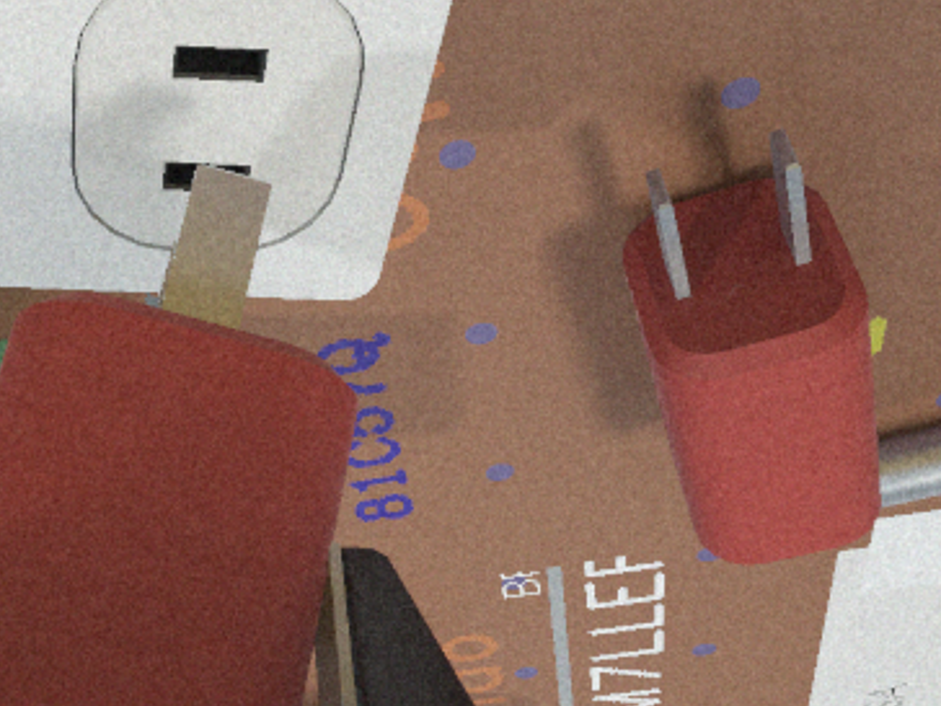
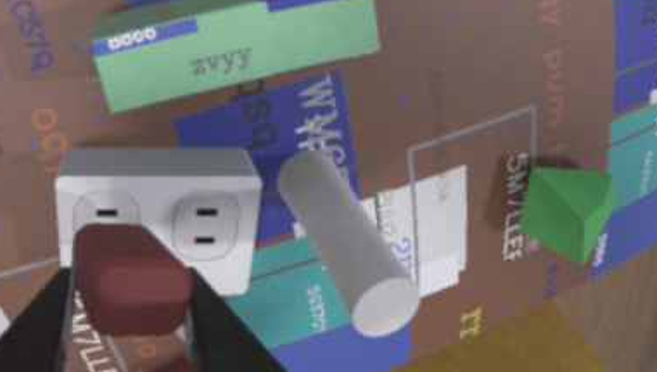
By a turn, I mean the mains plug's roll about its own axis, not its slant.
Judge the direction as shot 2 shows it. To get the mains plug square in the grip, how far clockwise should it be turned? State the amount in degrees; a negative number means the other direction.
-5
